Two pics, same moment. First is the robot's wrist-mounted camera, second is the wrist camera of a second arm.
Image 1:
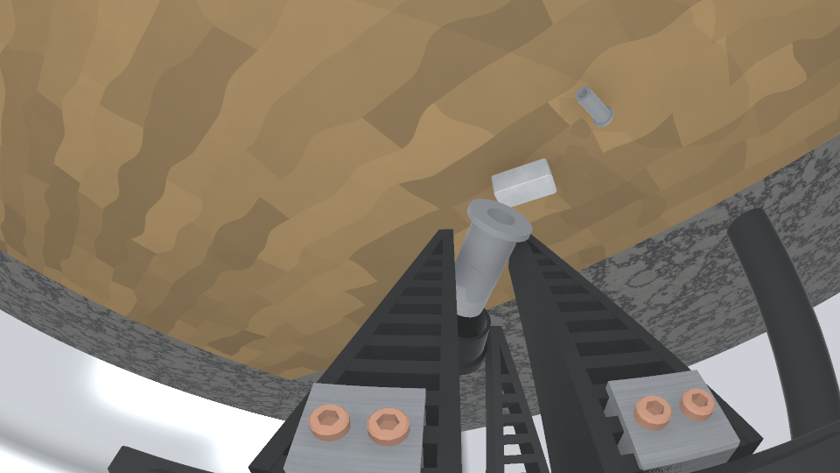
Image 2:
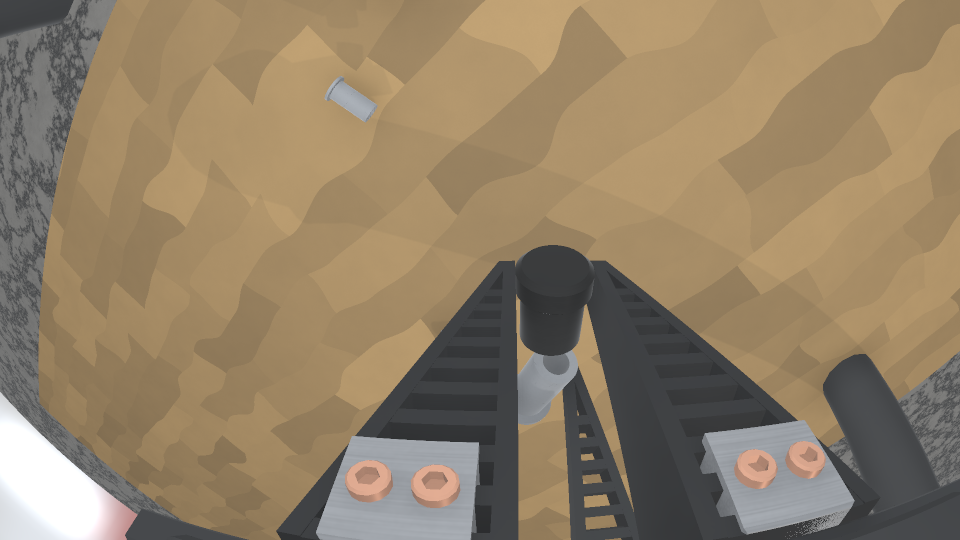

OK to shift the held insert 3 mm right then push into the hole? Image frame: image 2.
No. That move goes the wrong way. Swing the held insert's back end 17° right and 12° closer to the camera, pivoting on its leading end. Move the held insert 3 mm left. Then slide it straight in.
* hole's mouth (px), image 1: [466, 320]
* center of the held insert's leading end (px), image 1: [461, 301]
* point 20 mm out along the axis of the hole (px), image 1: [472, 284]
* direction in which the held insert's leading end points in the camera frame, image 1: [-0.29, 0.82, 0.49]
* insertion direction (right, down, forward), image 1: [-0.02, 0.71, 0.70]
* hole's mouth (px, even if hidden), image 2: [549, 332]
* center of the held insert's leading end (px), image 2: [556, 361]
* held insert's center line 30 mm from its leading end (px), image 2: [526, 397]
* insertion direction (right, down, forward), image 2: [-0.04, -0.78, -0.62]
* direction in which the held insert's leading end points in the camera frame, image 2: [0.22, -0.59, -0.78]
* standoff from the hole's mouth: 12 mm
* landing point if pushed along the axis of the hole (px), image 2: [559, 334]
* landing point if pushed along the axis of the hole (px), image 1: [458, 321]
